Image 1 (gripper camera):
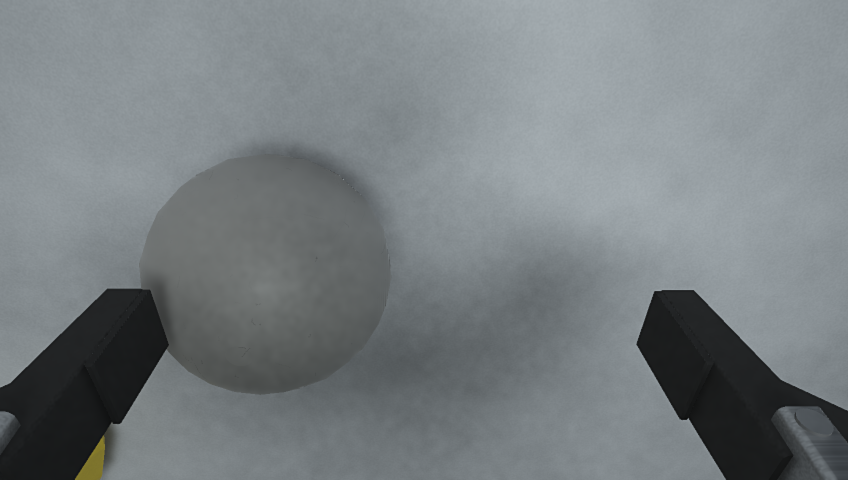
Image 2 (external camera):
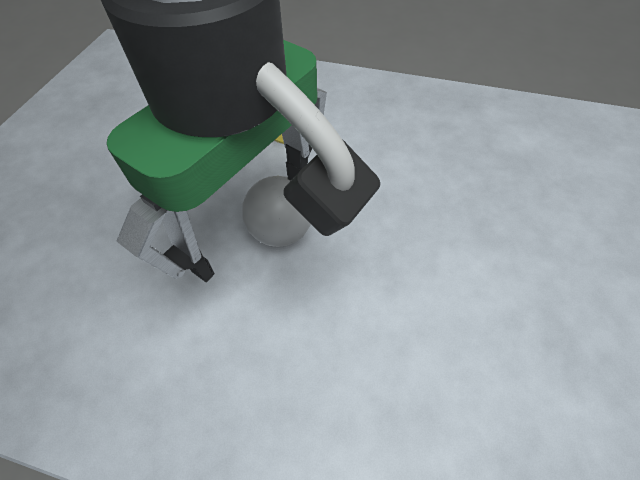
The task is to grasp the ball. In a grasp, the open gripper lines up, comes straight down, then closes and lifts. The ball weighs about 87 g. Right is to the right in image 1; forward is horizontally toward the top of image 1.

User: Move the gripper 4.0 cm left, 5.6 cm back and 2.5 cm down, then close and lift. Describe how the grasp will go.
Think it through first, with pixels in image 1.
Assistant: Open fingertips: (120, 404) and (448, 402)
Their height above the table: 3.9 cm
Way in: clear.
Between the pads: nothing. They close 0.7 cm to the side of it.
Answer: The fingers miss it, and close on air.
